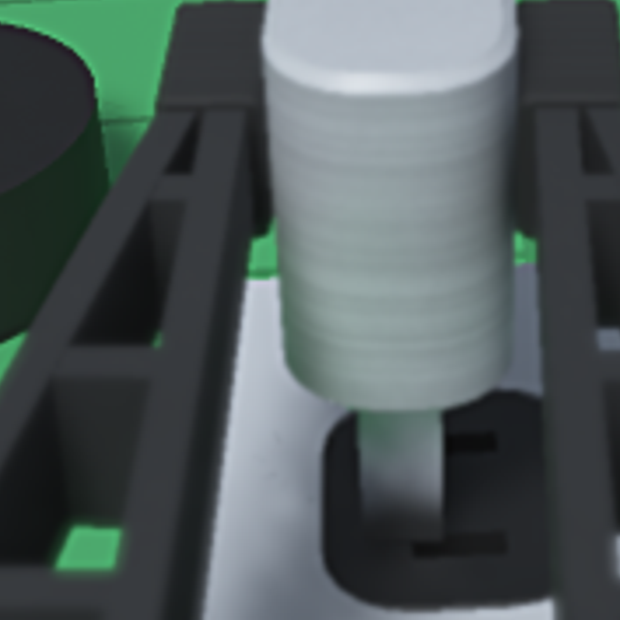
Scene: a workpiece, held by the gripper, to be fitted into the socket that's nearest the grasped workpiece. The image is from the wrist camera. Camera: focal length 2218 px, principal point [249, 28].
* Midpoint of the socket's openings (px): [455, 492]
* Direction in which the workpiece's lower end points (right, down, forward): [0.06, 0.87, 0.50]
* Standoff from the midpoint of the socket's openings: 0.5 mm
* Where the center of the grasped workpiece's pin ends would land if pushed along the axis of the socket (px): [405, 488]
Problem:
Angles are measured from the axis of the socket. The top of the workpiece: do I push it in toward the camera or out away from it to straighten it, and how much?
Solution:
Out away from the camera, 2 degrees
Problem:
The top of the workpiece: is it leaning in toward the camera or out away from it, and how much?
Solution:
In toward the camera, 2 degrees
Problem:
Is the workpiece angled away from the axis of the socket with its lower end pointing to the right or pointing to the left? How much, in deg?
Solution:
2° left
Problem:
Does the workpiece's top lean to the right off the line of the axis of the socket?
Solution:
Yes
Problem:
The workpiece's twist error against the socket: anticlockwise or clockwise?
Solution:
The twist error is clockwise.
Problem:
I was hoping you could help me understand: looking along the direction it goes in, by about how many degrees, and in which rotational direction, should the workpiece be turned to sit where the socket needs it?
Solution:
3° counterclockwise
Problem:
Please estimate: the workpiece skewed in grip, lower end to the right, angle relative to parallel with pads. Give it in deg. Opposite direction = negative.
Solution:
0
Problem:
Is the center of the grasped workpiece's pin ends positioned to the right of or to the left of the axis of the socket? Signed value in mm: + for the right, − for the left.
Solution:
-4.1
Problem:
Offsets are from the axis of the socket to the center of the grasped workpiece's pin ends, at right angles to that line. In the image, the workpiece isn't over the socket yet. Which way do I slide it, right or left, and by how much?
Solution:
Right, 4.1 mm
